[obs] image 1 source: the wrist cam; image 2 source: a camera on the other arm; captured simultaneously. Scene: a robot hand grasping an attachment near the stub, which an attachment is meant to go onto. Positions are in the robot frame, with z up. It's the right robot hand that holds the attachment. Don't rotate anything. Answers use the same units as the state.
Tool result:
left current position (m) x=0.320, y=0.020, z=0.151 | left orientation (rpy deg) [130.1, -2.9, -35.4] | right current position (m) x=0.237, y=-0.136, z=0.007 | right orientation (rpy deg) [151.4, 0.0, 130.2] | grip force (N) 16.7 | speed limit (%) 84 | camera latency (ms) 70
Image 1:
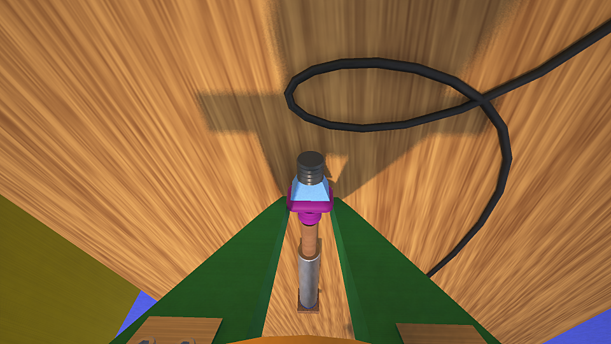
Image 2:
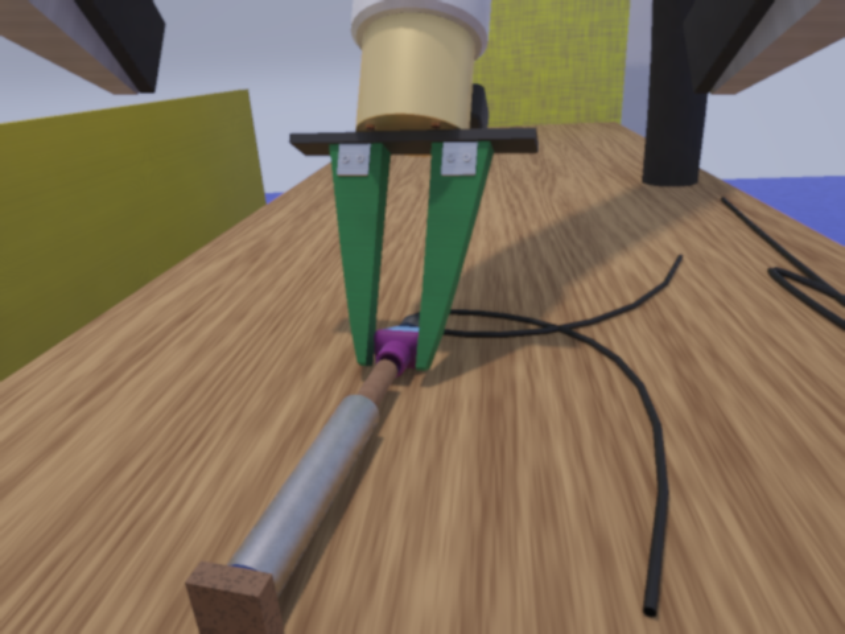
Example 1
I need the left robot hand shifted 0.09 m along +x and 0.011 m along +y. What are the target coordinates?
x=0.410, y=0.031, z=0.151
